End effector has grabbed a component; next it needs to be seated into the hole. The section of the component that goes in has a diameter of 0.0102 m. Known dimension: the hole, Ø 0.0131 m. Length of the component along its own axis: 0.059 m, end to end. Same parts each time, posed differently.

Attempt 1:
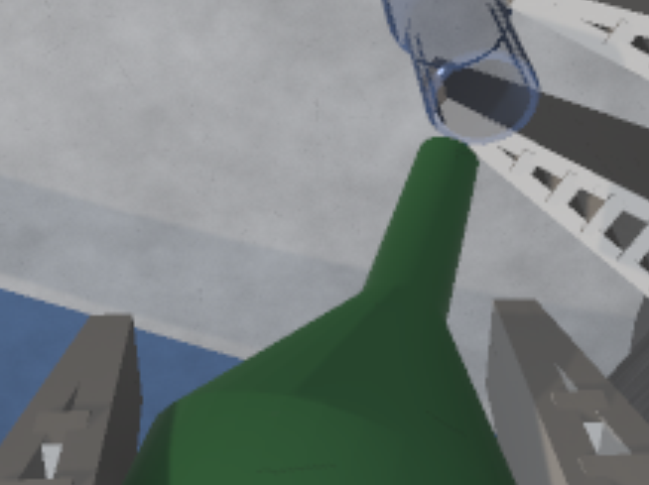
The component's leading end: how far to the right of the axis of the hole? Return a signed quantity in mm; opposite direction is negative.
-6.9
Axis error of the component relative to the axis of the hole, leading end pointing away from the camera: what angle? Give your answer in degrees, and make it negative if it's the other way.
-1
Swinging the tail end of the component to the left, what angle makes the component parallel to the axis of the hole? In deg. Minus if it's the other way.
-23
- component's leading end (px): (448, 159)

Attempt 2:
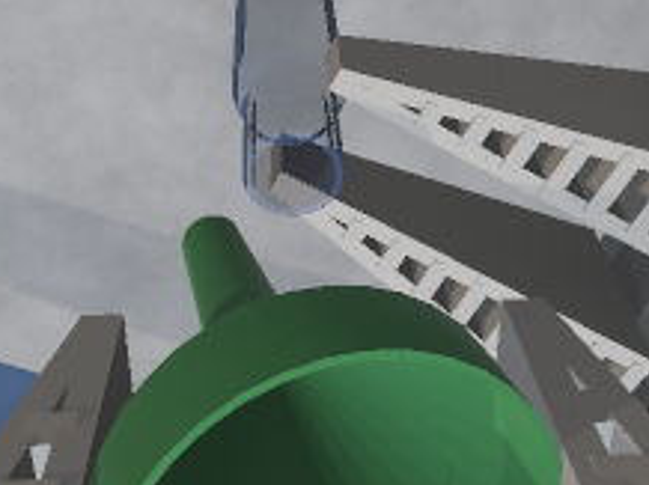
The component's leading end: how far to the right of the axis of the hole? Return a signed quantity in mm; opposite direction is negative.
-11.9
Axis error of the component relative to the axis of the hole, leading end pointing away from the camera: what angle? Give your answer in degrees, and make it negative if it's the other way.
13
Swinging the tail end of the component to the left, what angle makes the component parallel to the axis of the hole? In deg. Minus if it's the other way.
13
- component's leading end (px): (211, 242)

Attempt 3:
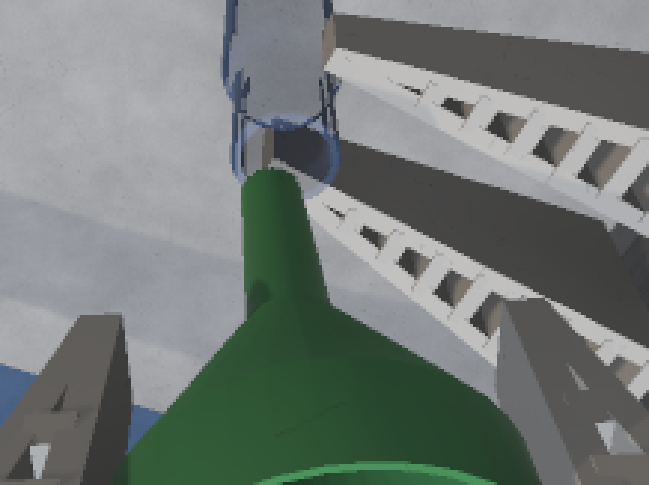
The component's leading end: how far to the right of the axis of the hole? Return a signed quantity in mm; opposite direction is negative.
-2.4
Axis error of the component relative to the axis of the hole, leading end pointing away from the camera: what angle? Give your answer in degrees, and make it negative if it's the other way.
0
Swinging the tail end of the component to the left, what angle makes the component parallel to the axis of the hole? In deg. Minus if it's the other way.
5
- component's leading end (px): (270, 191)

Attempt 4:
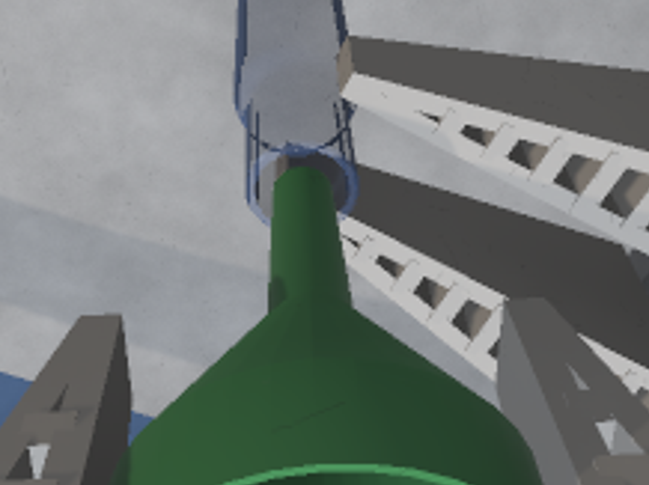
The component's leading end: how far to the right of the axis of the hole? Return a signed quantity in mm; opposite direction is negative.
0.0
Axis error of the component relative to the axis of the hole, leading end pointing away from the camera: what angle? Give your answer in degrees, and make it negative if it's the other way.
0
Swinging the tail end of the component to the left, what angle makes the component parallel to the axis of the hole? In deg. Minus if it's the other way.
0
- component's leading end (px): (302, 191)

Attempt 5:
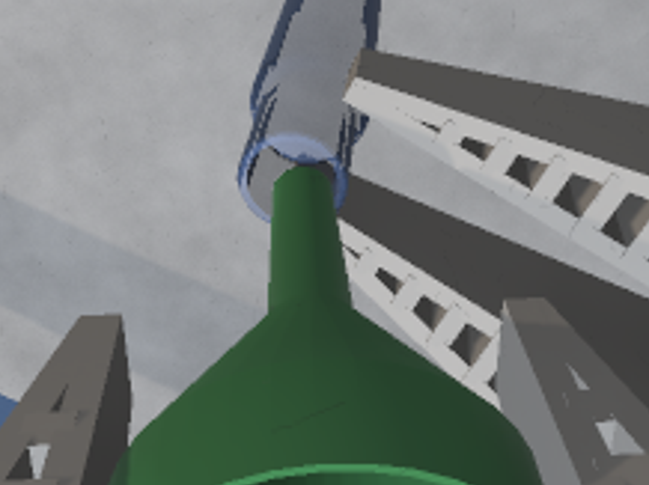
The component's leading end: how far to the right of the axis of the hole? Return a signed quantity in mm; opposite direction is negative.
1.7
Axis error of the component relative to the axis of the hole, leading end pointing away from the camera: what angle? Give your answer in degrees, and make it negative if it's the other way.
-4
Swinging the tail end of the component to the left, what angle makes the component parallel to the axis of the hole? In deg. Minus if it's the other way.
10
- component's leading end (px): (302, 191)

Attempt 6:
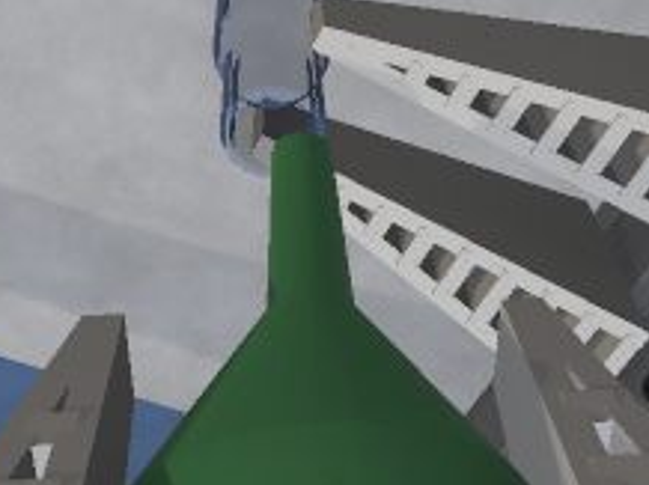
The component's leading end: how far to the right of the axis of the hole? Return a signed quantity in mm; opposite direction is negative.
3.8
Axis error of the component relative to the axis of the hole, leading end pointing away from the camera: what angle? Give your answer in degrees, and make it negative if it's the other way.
-11
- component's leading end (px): (301, 153)
